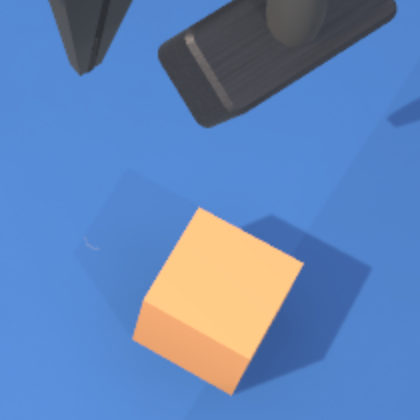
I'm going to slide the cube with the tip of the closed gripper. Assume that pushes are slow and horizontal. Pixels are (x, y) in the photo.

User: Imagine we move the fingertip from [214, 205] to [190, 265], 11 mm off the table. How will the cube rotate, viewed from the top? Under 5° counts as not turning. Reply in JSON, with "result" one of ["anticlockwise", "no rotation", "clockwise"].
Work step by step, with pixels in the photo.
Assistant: In the photo, it goes mostly down.
The center of mass is at [215, 302]. Projected to the push's height, it's at [211, 312].
The push's line passes left of the center of mass.
Pushing down, left of the center of mass, turns it counterclockwise.
Answer: {"result": "anticlockwise"}
